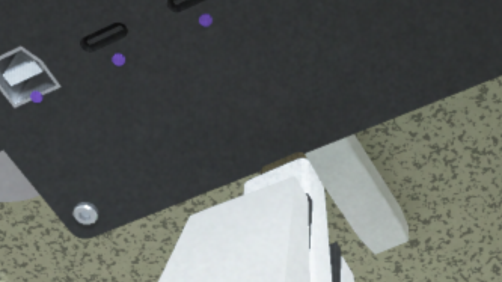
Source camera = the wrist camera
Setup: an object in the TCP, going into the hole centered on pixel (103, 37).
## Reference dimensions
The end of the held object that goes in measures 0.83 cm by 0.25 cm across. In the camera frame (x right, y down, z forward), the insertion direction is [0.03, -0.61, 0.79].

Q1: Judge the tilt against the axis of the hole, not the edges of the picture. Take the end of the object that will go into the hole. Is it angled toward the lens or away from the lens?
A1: Away from the lens
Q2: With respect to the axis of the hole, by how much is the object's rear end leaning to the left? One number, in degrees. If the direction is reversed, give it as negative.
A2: -4
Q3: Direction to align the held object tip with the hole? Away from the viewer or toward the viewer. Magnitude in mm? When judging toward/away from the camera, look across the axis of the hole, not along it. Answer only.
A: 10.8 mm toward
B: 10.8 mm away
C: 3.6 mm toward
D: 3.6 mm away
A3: A
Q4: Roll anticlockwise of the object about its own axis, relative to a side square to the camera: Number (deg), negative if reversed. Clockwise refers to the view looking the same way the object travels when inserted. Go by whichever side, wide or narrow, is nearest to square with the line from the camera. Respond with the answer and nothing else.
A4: 25
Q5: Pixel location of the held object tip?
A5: [283, 164]
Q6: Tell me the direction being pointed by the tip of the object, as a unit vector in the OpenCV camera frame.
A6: [-0.06, -0.56, 0.83]
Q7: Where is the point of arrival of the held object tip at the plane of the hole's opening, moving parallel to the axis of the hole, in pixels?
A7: [285, 151]
